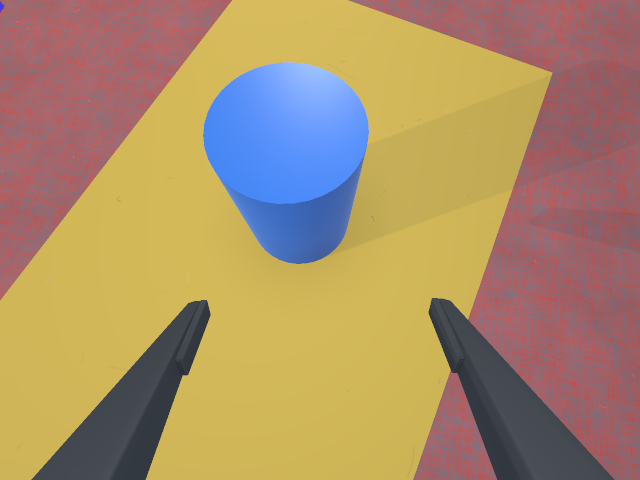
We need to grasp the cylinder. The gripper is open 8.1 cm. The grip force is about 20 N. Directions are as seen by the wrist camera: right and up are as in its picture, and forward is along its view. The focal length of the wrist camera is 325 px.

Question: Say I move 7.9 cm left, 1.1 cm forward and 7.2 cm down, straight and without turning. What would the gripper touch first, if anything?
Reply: Nothing

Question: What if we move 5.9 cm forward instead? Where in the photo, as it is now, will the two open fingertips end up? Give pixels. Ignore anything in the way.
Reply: (246, 284) and (393, 283)

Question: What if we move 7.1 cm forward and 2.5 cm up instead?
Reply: (250, 238) and (388, 237)
